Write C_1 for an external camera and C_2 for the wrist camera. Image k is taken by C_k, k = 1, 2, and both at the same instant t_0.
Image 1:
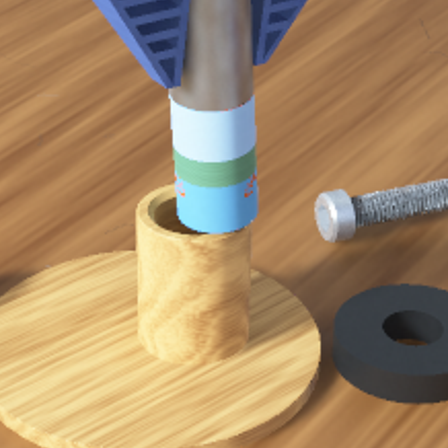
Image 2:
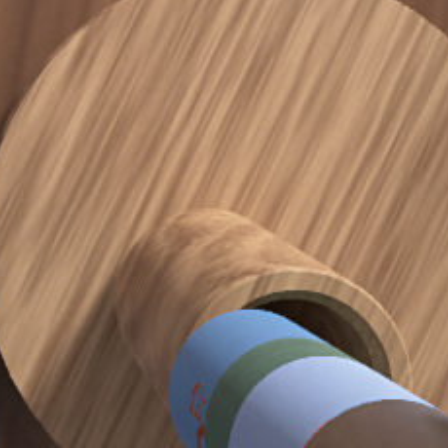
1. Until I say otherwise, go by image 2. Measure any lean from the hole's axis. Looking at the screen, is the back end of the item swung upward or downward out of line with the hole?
upward

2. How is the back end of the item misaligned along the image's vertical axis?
Tilted up

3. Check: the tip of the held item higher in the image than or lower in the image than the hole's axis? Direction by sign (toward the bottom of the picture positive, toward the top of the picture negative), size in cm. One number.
0.0

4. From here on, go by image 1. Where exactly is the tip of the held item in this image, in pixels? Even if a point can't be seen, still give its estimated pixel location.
(218, 211)

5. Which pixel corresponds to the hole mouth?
(194, 210)

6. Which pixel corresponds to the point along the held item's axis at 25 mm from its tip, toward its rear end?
(213, 129)

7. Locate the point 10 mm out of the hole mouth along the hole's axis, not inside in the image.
(195, 177)

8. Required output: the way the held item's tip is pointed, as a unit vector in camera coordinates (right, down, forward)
[-0.02, 0.82, 0.57]

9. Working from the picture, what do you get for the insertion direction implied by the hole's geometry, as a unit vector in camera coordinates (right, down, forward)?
[-0.07, 0.84, 0.54]

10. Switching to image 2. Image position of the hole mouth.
(296, 387)

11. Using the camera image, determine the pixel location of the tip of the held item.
(249, 393)

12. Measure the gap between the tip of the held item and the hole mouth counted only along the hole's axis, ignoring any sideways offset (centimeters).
0.1

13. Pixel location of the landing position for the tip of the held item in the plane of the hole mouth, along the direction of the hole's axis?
(247, 391)

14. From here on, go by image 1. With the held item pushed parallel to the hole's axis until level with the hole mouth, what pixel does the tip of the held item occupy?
(217, 214)

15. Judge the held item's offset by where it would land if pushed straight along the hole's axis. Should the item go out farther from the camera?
Yes
